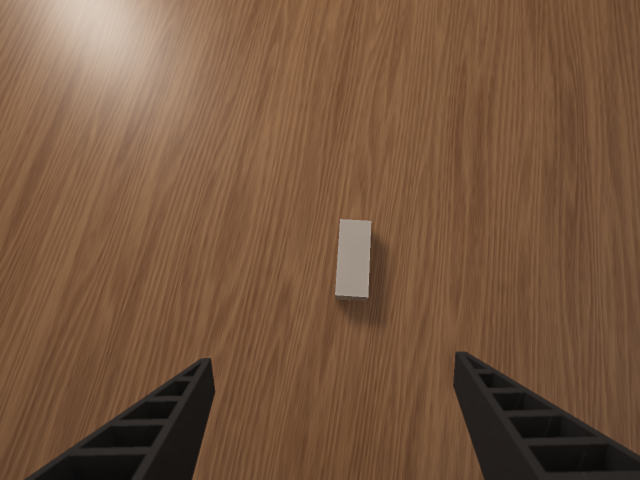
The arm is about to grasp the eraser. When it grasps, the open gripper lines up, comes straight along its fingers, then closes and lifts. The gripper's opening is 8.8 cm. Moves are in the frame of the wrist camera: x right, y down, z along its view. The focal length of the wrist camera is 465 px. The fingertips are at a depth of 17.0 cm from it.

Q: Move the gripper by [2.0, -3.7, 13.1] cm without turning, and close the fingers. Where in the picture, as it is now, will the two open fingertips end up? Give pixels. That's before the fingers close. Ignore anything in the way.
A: [289, 259] and [426, 254]

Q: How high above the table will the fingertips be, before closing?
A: 0.7 cm

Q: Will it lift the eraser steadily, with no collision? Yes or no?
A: Yes

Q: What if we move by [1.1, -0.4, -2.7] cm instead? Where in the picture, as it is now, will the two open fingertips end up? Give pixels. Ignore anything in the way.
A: [228, 387] and [515, 380]

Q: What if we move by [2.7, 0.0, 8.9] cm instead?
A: [297, 328] and [456, 324]

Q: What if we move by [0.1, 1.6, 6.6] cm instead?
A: [245, 369] and [419, 364]

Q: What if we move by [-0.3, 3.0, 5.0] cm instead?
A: [230, 408] and [417, 403]

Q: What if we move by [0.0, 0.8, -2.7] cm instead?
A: [192, 426] and [480, 420]

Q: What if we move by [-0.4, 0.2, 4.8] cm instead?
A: [227, 349] and [416, 344]
